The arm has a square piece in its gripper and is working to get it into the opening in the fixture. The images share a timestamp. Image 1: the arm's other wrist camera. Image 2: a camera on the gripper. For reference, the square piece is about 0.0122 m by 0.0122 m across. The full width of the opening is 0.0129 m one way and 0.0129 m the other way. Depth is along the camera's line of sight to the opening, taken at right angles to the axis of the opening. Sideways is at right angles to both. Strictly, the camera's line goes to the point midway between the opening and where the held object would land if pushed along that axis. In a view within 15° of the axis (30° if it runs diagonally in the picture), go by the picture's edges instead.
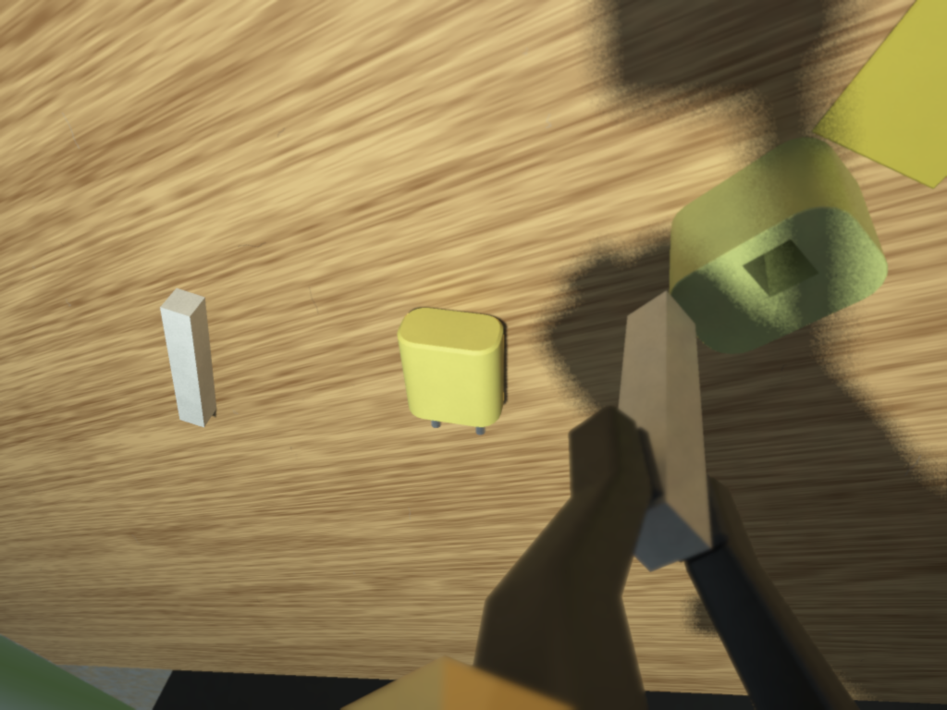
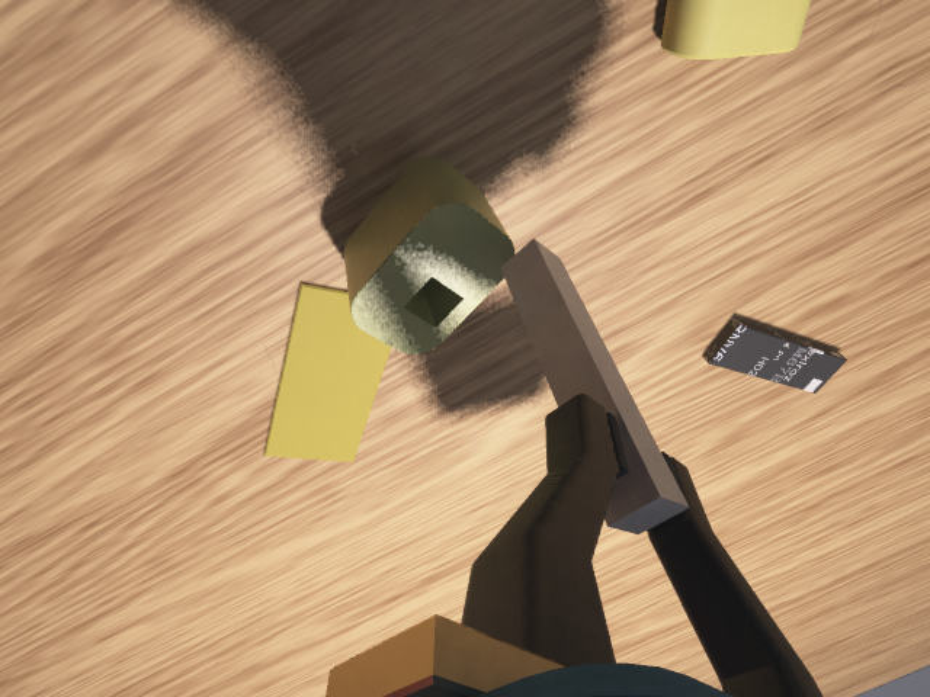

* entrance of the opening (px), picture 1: (780, 269)
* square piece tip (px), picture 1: (661, 319)
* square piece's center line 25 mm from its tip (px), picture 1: (660, 372)
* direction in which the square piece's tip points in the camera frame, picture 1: [0.23, -0.53, 0.82]
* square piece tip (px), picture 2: (530, 262)
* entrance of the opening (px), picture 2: (433, 303)
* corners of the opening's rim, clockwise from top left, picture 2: (431, 276), (464, 298), (435, 328), (403, 307)
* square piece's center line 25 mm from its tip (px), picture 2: (561, 328)
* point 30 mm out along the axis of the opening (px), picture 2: (454, 366)
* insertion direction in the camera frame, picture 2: [-0.21, -0.60, 0.77]
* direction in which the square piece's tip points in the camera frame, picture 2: [-0.23, -0.74, 0.63]
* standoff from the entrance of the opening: 8.1 mm
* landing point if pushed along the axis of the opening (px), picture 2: (522, 249)
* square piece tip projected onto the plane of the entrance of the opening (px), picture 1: (661, 300)
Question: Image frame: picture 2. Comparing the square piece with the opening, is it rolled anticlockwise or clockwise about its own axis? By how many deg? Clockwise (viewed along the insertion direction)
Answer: 0°
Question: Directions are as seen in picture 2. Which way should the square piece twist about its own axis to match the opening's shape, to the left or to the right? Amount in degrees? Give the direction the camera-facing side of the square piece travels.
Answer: 0°
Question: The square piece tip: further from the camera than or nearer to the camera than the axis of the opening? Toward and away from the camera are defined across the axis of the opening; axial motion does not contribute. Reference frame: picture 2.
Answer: nearer
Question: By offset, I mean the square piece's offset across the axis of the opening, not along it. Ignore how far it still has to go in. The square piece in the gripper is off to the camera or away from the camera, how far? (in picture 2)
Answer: To the camera, 4.0 mm.
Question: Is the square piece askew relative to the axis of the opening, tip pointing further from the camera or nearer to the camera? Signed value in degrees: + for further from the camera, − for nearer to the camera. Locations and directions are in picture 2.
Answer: -11
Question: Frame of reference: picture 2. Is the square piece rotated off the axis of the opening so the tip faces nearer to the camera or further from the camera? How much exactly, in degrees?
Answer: 11° nearer
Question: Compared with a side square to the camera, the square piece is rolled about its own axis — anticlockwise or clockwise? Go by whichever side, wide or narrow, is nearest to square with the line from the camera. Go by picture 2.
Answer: anticlockwise
